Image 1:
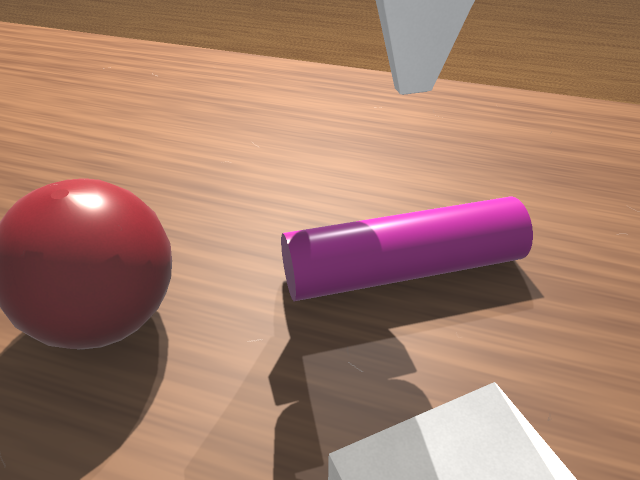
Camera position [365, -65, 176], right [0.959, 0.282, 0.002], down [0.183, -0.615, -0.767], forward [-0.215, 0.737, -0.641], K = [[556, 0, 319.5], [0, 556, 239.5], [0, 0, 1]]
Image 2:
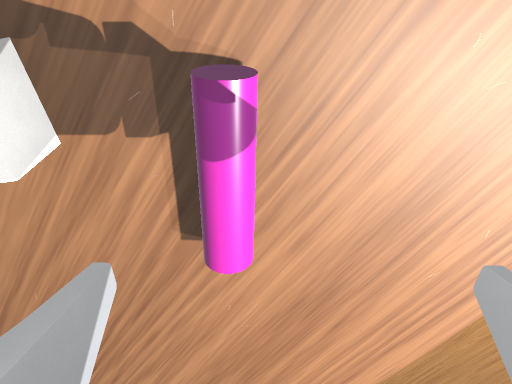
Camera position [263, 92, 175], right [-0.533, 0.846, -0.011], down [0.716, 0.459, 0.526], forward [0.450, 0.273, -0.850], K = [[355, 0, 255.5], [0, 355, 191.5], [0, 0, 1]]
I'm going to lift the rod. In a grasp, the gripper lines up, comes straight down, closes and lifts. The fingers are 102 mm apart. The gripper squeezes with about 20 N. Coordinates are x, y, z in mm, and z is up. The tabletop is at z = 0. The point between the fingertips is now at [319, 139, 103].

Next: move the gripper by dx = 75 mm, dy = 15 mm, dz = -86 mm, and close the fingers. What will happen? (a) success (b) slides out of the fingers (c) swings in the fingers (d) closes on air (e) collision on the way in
a
